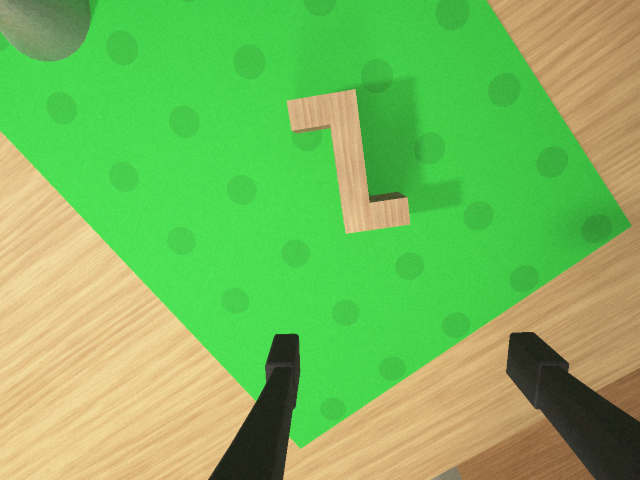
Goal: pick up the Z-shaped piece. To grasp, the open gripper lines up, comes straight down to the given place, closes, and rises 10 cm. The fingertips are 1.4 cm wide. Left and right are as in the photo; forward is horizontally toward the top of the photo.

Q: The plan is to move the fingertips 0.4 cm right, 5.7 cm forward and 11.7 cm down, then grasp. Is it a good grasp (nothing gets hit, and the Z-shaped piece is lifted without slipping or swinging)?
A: Yes.

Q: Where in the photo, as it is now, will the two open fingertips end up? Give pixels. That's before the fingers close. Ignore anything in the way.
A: [320, 176] and [439, 174]

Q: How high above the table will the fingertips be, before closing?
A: 0.6 cm

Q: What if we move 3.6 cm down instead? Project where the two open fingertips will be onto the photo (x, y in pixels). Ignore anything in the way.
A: [305, 313] and [470, 311]

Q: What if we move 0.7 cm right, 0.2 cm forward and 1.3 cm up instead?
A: [319, 367] and [548, 367]

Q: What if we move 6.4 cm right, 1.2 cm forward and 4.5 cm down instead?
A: [442, 283] and [604, 282]
